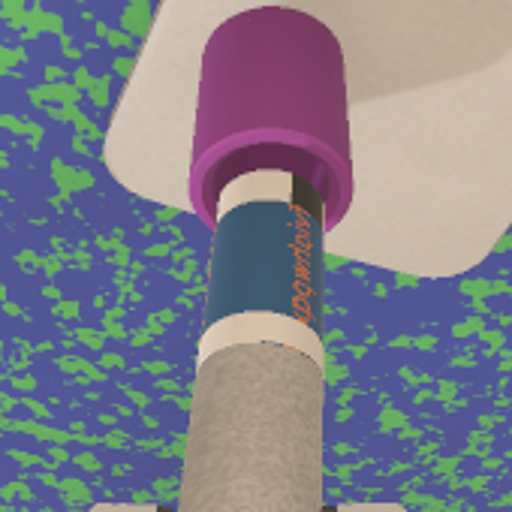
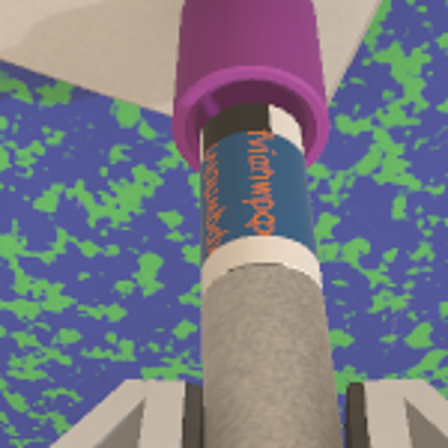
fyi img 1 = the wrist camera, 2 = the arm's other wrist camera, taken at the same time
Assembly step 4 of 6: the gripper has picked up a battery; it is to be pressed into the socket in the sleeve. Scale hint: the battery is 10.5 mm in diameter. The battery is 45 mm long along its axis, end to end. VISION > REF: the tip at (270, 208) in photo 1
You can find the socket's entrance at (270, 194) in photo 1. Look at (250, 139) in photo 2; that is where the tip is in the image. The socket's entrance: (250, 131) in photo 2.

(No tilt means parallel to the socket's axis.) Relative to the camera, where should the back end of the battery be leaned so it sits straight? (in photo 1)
Away from the camera
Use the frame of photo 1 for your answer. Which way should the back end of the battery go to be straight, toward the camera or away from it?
Away from the camera, by 2°.
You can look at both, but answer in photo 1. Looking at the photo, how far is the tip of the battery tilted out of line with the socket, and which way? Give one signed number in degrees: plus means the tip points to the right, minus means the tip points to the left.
2°
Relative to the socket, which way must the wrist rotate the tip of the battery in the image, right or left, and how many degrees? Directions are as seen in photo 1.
Left, 2 degrees
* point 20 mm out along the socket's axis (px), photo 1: (267, 347)
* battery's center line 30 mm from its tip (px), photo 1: (254, 450)
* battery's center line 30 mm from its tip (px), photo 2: (267, 366)
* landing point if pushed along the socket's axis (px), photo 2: (250, 129)
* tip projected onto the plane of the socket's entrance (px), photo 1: (270, 196)
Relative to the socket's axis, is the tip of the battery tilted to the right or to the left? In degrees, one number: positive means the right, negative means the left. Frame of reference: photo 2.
-2
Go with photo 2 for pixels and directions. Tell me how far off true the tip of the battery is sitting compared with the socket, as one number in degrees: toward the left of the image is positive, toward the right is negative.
2°
